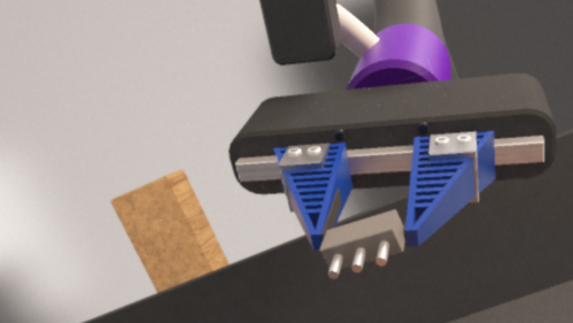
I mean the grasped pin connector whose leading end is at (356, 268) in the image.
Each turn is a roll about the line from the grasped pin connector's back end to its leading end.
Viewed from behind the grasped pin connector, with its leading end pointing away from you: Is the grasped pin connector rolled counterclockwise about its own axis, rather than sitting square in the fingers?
no
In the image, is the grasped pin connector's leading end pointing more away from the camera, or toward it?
toward
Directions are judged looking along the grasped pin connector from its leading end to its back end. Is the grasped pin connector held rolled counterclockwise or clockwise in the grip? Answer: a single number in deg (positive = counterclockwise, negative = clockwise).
+16
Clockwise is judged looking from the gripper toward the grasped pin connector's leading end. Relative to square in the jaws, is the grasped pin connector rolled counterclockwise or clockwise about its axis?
clockwise
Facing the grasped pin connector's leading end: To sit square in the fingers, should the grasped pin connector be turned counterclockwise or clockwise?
clockwise
